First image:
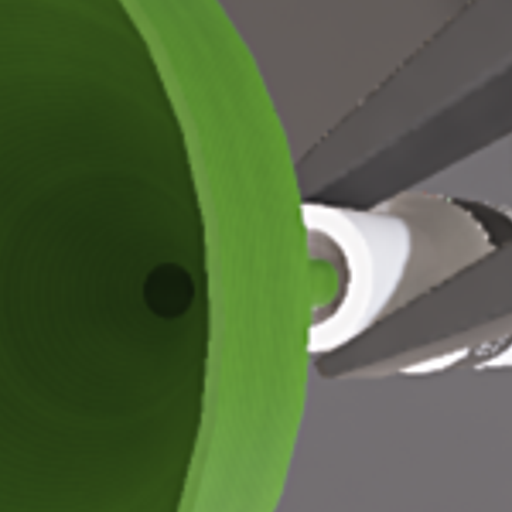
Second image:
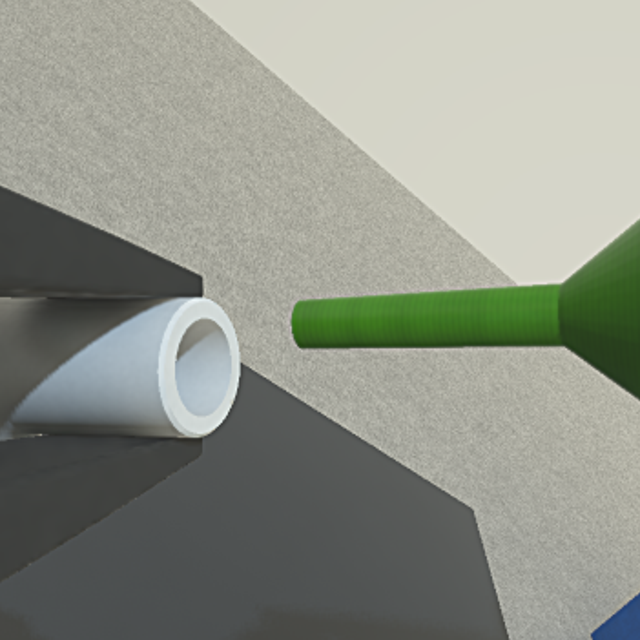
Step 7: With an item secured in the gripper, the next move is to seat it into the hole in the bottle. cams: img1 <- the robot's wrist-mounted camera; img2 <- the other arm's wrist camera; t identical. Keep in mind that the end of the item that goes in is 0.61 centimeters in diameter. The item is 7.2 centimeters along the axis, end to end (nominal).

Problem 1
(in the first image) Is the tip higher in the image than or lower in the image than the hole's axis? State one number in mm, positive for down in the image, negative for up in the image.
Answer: 0.4

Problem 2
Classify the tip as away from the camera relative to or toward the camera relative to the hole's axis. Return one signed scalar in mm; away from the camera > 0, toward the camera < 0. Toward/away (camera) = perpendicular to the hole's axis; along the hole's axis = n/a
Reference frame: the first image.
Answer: -8.4

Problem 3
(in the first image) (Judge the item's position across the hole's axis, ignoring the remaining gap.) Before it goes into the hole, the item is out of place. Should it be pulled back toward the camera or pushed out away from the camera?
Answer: Pushed out

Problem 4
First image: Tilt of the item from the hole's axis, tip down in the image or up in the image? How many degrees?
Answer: up, 2 degrees

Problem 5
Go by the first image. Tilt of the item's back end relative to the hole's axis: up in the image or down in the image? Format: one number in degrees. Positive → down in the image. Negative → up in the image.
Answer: 2

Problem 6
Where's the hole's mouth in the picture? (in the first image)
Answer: (303, 277)

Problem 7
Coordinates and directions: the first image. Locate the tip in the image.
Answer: (314, 282)

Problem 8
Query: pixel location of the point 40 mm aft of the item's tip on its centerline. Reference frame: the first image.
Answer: (69, 296)

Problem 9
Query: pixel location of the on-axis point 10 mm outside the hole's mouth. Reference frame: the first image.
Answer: (257, 275)

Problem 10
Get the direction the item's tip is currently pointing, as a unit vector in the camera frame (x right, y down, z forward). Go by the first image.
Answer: [0.23, 0.04, 0.97]

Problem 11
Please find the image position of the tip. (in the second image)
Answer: (302, 324)

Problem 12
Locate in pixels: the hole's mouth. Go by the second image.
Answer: (204, 367)

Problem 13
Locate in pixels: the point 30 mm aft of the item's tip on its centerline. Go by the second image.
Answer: (602, 313)

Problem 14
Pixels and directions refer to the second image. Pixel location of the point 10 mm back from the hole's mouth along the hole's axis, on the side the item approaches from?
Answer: (291, 368)

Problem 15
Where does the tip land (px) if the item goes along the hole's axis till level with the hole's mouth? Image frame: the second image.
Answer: (166, 324)

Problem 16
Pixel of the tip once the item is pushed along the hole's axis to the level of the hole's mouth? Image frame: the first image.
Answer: (377, 284)
